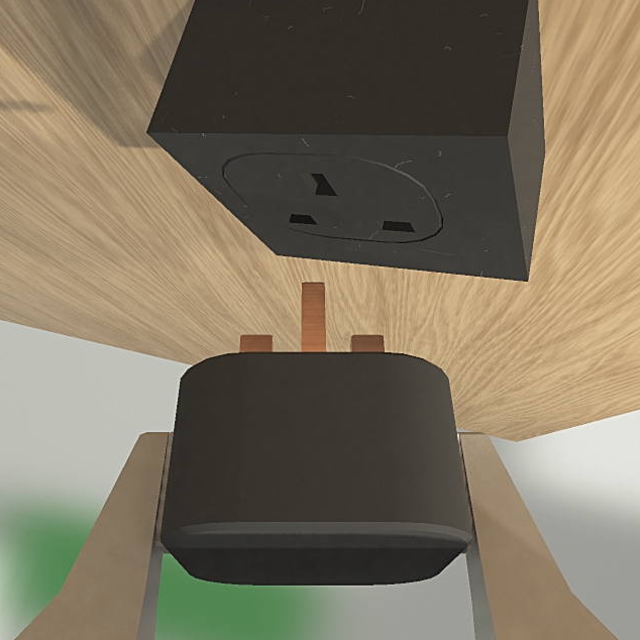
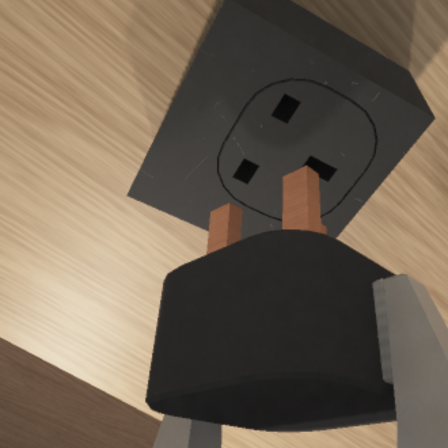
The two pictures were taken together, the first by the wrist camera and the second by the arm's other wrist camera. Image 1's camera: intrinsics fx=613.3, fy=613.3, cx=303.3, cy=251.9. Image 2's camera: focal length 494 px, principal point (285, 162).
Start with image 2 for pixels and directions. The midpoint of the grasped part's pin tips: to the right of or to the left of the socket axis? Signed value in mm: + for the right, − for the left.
-1.7

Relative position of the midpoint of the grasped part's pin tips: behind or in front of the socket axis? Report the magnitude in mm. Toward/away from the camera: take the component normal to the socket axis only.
Behind, 0.4 mm

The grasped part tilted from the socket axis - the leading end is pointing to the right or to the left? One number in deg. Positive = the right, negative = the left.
0

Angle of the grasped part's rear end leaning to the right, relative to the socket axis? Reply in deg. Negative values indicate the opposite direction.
0

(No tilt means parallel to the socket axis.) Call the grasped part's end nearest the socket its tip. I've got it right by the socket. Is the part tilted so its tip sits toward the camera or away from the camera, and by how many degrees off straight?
Tip toward the camera, 22°

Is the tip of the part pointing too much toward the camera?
Yes

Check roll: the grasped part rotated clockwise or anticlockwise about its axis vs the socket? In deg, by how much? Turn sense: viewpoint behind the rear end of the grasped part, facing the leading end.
Clockwise, 20°

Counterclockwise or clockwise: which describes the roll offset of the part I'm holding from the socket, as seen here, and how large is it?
Clockwise, 20°.
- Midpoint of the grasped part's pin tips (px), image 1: (312, 314)
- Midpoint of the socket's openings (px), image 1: (331, 202)
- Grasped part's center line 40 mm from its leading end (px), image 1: (314, 545)
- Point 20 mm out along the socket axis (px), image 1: (307, 297)
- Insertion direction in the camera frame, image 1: [0.24, -0.92, 0.31]
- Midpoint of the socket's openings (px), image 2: (295, 156)
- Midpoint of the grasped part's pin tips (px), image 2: (289, 209)
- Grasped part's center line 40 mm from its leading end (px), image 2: (290, 396)
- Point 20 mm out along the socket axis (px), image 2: (296, 200)
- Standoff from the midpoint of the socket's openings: 22.8 mm
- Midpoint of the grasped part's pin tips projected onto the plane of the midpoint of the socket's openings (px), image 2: (289, 158)
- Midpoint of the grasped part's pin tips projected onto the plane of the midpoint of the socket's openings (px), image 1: (338, 205)

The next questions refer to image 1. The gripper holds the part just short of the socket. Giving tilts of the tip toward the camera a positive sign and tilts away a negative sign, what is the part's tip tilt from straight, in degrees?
-19°

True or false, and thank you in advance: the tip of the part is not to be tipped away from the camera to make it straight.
True
